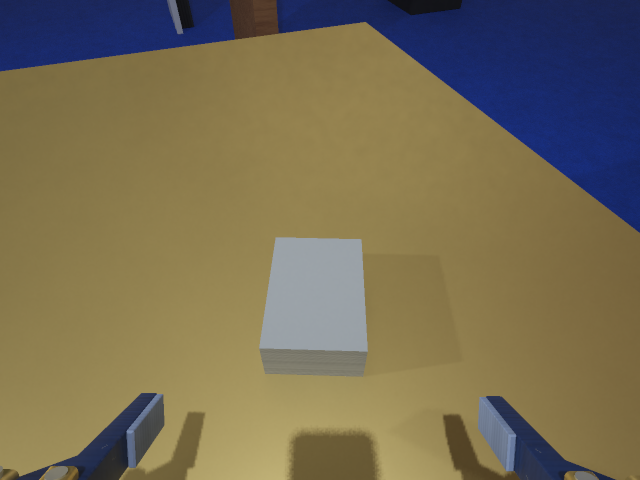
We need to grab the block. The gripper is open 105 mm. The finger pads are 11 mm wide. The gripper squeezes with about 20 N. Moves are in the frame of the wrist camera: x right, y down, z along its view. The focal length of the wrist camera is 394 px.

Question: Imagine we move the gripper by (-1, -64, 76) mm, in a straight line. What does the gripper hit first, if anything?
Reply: Nothing

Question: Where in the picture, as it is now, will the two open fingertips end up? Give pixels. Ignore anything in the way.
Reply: (219, 226) and (417, 227)

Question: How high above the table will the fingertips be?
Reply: 39 mm
